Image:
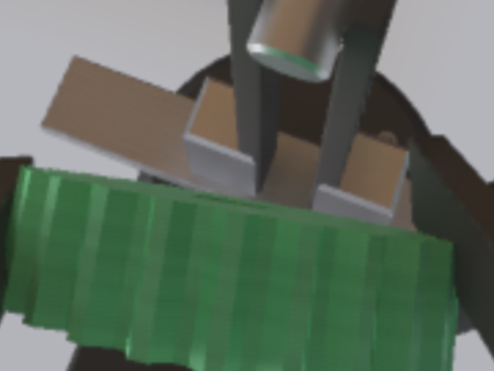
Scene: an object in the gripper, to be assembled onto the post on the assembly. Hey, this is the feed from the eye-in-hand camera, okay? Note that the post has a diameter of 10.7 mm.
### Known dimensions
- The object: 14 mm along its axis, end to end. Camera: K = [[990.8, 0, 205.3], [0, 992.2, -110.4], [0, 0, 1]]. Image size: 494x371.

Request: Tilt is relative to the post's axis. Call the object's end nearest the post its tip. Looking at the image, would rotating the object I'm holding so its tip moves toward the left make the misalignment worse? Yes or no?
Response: Yes

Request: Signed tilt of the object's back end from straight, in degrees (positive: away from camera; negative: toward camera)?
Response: +4°

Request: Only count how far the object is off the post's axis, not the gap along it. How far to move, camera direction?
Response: 4.3 mm away from the camera.

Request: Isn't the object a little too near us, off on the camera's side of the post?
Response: Yes
